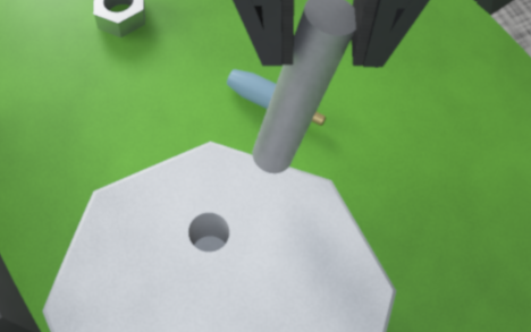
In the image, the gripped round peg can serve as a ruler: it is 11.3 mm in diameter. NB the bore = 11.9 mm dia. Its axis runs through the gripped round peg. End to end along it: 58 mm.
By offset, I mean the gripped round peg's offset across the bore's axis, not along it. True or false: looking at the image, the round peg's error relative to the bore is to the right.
True
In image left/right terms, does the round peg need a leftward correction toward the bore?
Yes
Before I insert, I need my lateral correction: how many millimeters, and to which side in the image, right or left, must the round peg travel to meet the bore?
15.7 mm, left
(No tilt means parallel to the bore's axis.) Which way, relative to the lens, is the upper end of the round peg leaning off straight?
Away from the lens
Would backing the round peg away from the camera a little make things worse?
Yes
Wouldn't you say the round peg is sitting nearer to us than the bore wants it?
No
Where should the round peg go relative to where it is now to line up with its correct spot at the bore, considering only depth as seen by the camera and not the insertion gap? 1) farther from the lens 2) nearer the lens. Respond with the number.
2
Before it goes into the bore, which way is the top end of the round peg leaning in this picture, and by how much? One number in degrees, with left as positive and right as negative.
-6°
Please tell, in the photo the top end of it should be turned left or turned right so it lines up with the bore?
left
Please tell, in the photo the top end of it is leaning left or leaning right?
right
